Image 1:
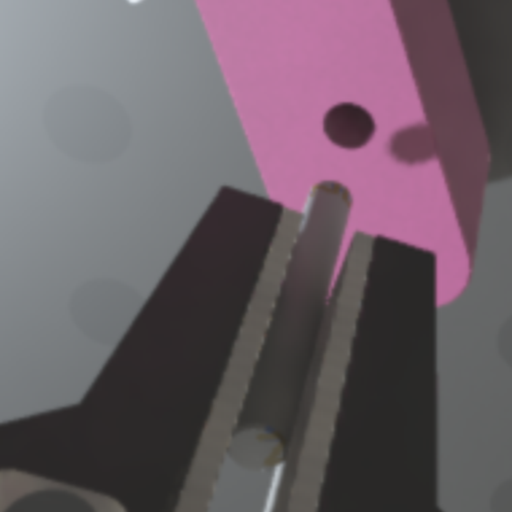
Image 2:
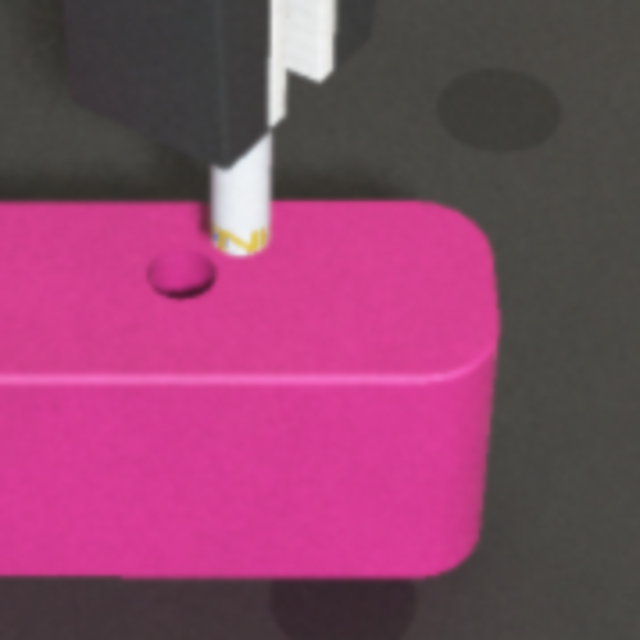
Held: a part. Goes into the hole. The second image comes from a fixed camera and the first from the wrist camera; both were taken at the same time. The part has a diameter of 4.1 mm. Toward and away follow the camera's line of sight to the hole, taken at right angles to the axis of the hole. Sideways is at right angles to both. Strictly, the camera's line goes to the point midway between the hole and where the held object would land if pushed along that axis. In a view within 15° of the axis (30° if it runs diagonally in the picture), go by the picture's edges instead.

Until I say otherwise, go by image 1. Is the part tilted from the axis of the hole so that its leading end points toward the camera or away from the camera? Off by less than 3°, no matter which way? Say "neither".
neither
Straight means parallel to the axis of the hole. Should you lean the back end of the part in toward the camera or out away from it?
away
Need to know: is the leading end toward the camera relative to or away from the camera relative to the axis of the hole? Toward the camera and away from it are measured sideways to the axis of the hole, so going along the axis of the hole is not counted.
away
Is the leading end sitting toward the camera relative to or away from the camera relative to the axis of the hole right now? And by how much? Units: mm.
away, 4 mm
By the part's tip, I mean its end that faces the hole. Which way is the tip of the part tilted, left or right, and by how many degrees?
Left, 2.8 degrees
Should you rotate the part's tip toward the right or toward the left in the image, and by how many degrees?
Toward the right, 2.8°
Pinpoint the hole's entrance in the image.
[349, 126]
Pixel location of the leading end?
[330, 198]
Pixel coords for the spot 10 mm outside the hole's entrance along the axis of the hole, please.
[325, 183]
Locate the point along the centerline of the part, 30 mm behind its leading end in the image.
[257, 447]
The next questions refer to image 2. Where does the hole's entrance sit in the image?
[181, 274]
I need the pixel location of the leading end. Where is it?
[240, 237]
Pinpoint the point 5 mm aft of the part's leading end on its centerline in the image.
[240, 183]
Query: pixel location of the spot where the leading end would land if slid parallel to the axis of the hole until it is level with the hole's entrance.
[239, 292]
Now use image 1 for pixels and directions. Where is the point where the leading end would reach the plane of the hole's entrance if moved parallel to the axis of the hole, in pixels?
[342, 166]
